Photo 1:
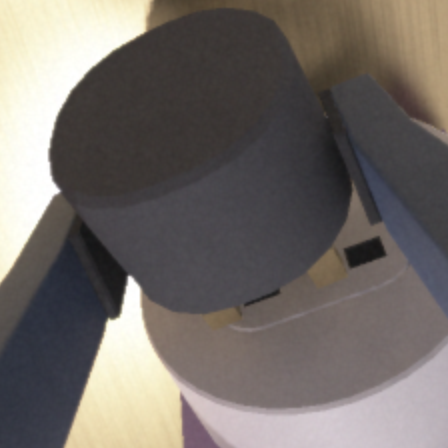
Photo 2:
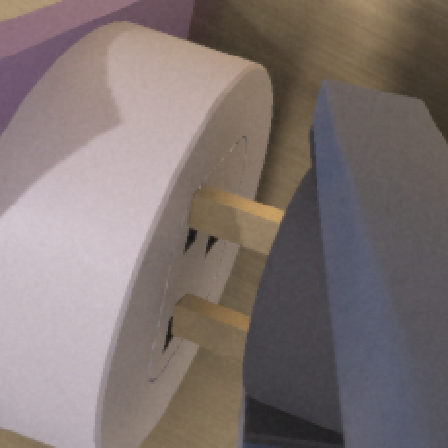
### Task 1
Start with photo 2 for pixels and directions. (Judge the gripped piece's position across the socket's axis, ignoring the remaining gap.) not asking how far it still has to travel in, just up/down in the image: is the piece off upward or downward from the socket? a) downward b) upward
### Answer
b

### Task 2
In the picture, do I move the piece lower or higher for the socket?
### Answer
Move it lower in the picture.

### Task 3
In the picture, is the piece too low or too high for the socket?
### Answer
It's too high in the picture.

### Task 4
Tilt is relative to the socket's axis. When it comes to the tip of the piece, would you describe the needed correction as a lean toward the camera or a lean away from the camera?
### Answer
Toward

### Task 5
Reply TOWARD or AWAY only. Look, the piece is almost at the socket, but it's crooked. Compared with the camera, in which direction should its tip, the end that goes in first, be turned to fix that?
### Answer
TOWARD

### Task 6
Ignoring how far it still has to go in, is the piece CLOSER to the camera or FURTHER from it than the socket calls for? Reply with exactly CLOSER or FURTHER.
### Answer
CLOSER

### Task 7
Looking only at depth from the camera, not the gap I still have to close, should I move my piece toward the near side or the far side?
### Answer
Toward the far side.
